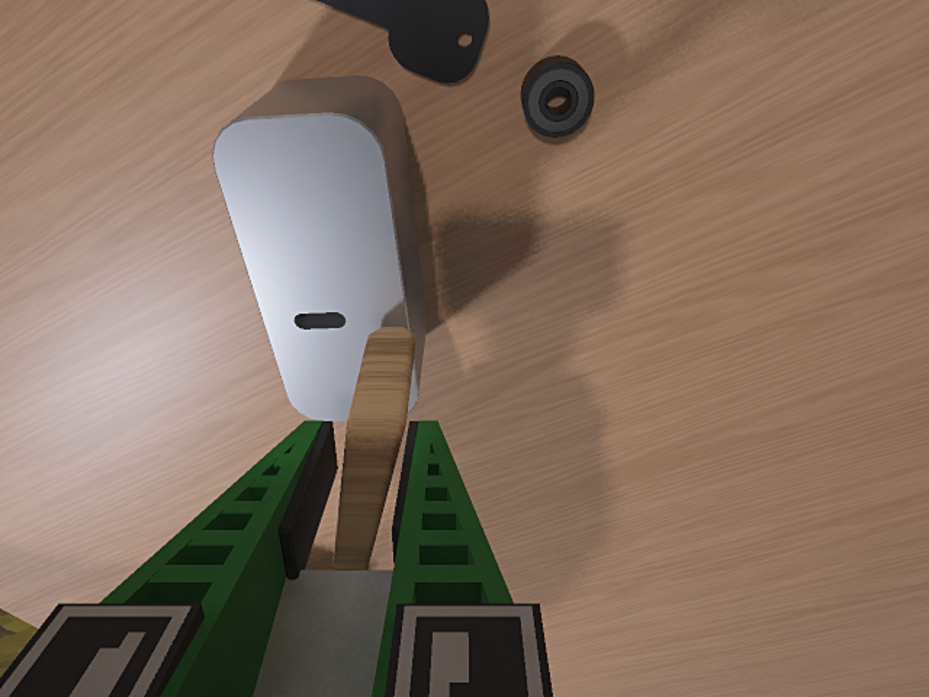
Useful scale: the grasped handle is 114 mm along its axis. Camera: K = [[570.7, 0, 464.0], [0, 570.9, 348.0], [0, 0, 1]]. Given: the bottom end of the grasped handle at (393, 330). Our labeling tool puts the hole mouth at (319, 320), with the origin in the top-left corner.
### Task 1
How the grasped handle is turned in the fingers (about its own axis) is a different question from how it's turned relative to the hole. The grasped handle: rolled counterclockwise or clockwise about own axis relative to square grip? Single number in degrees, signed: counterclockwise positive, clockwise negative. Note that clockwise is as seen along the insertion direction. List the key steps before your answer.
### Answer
Across its leading end, its midline runs from (379, 330) to (407, 330)
Square in the fingers, that would run from (379, 330) to (407, 330)
So it's rolled about 0°
=> 0
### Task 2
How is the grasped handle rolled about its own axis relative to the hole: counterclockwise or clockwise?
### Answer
Clockwise
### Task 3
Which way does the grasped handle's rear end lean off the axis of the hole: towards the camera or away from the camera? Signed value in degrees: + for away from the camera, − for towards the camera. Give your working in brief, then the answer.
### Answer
If it were straight, the grasped handle would be seen about 35° from end-on
It's seen about 34° from end-on
Its rear end leans 35 - 34 = 1° towards the camera, so its leading end points away from the camera
=> -1
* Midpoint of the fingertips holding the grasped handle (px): (373, 444)
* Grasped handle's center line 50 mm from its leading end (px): (368, 465)
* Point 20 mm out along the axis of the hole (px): (302, 365)
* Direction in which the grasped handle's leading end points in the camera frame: [0.00, -0.58, 0.82]
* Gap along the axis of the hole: 0.2 mm
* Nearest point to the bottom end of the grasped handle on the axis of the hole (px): (319, 321)
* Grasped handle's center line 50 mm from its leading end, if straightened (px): (365, 468)
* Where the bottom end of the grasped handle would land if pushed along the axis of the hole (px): (393, 330)
